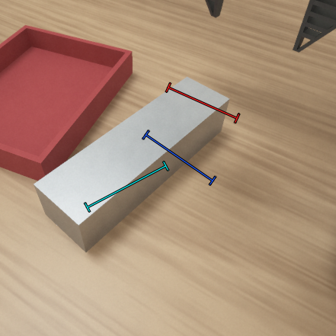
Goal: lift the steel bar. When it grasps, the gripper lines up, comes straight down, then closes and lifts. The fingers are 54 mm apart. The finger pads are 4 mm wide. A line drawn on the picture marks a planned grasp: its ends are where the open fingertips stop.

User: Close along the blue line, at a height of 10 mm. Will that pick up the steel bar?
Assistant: No
